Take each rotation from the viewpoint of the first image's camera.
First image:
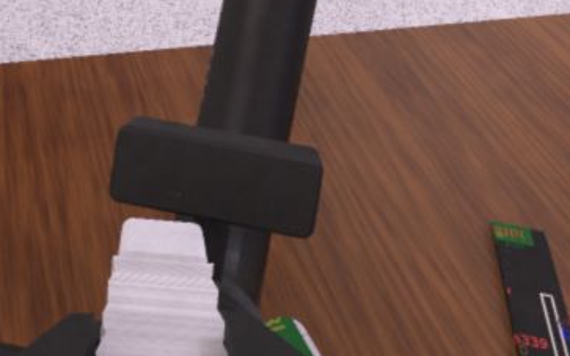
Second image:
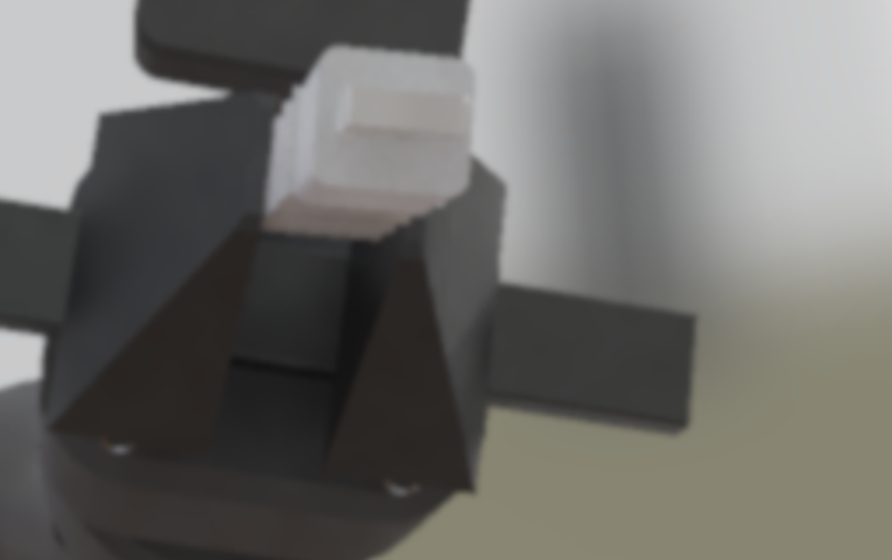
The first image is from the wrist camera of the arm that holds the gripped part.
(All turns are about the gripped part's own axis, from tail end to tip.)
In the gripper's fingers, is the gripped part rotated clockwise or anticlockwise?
Clockwise
